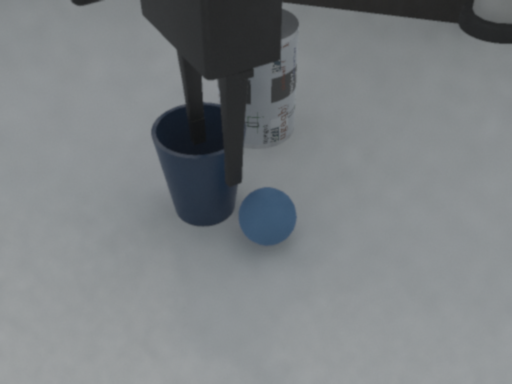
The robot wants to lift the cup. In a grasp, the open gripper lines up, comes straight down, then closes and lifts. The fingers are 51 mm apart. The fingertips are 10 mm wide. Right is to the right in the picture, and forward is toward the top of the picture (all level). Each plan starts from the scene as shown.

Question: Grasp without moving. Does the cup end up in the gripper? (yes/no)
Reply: yes

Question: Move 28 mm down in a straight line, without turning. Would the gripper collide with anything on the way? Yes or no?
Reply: No

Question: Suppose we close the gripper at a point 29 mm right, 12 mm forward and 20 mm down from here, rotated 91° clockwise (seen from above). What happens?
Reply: A finger hits the cup on the way in.

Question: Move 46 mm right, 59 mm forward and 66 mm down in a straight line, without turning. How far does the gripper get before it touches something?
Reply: About 31 mm

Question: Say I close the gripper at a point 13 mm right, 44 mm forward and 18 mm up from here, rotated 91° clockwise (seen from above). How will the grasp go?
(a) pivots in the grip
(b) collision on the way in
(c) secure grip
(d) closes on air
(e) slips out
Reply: d

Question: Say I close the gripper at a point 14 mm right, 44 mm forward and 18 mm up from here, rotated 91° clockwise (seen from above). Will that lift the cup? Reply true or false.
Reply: false
